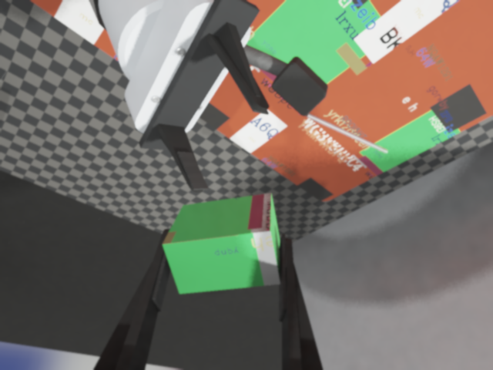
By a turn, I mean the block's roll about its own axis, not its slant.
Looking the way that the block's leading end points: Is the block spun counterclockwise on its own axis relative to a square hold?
Yes
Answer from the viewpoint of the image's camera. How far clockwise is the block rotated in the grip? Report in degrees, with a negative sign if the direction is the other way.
-14
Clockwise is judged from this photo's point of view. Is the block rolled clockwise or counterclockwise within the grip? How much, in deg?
14° counterclockwise
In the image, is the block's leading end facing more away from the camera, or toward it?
Away
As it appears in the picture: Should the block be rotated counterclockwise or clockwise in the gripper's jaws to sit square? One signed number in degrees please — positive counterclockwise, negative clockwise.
-14
